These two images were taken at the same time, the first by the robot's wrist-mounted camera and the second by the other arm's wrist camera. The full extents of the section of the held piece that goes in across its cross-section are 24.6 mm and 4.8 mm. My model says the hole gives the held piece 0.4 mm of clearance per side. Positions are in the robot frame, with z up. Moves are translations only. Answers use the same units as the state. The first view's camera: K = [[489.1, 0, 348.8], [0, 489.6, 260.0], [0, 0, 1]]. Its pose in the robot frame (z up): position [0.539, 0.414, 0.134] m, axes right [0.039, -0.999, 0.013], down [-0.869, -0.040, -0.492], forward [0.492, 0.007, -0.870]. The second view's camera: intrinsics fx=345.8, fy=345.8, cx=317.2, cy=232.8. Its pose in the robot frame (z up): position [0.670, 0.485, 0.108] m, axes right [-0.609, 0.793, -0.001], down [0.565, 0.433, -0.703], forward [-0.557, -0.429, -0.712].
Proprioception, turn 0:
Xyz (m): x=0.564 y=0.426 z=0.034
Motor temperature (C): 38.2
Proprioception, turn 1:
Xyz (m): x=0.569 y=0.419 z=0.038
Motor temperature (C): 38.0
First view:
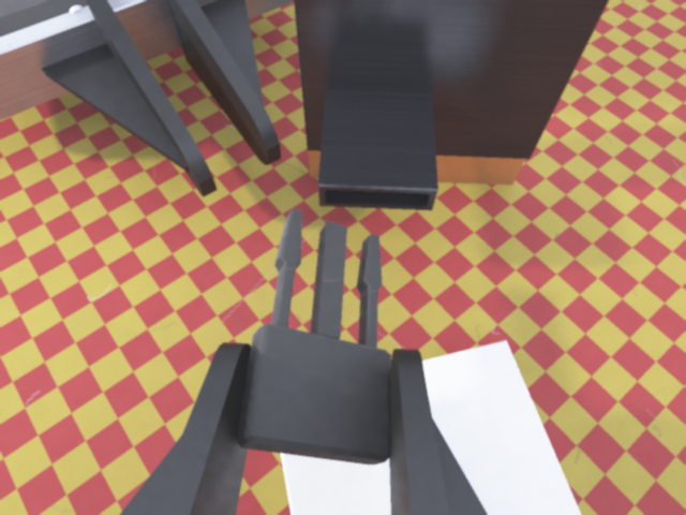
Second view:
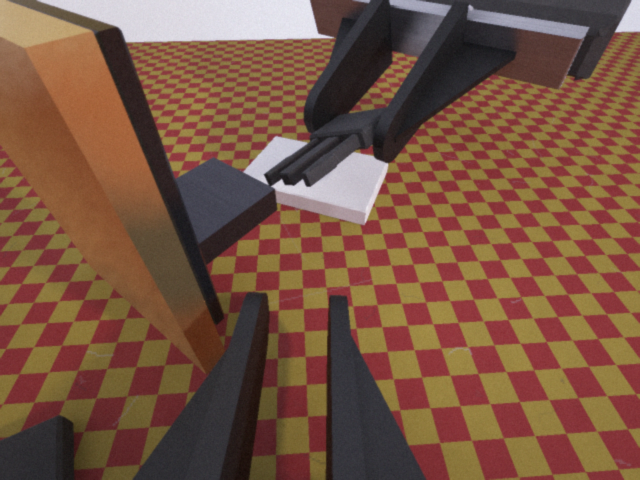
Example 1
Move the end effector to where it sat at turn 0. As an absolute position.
x=0.564 y=0.426 z=0.034
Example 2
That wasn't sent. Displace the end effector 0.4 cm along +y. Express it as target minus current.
x=0.000 y=0.004 z=0.000
